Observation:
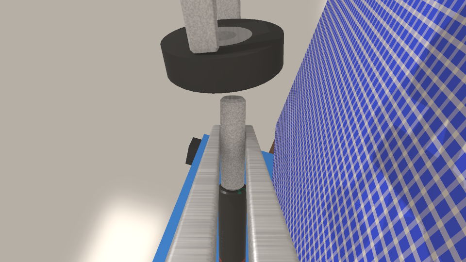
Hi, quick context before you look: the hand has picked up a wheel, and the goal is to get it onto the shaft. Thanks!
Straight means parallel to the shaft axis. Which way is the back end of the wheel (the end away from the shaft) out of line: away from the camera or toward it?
Toward it
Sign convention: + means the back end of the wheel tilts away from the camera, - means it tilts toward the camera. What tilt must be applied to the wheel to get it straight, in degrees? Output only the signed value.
+17
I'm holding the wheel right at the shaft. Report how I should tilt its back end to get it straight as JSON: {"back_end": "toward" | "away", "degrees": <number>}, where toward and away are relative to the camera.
{"back_end": "away", "degrees": 17}
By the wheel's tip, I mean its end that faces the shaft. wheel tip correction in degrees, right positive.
-5
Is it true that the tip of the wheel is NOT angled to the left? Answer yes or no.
yes
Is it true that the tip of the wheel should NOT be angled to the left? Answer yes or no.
no
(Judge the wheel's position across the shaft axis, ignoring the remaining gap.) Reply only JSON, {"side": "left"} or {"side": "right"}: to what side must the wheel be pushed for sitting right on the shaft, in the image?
{"side": "right"}
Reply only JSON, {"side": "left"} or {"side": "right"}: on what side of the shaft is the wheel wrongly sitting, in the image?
{"side": "left"}
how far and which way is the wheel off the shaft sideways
2.7 mm left
